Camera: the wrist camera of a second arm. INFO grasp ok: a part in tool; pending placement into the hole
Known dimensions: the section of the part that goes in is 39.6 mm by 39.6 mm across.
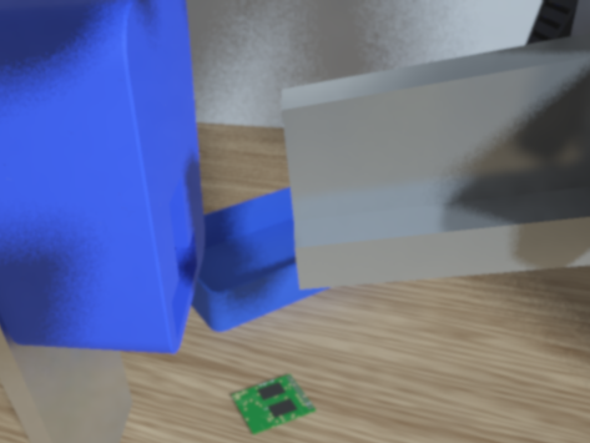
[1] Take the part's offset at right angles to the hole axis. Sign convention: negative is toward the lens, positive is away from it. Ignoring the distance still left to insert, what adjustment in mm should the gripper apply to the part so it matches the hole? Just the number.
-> 32.6

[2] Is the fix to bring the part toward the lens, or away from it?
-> Away from the lens, 32.6 mm.

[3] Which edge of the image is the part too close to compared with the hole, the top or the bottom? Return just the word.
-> top

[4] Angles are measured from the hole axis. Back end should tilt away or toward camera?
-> away

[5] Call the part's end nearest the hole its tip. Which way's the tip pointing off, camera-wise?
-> Away from the camera.

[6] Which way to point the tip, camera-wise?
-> Toward the camera.

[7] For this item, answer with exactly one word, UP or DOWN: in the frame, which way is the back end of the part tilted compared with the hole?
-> UP
